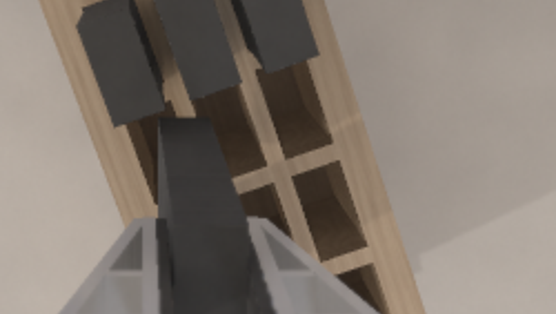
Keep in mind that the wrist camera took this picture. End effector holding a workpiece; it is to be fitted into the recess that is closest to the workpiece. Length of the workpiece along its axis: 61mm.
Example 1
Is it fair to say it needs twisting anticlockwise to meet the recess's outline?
Yes

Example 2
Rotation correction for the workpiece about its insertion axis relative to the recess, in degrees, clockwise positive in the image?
-20

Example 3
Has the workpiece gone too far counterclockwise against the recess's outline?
No

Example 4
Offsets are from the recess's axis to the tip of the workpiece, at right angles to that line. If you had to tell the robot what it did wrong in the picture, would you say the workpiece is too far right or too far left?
I'd say it's too far right.

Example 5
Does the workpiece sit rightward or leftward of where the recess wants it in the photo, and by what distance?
Rightward, 3.7 mm

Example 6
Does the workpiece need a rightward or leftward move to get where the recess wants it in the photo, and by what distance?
Leftward, 3.7 mm
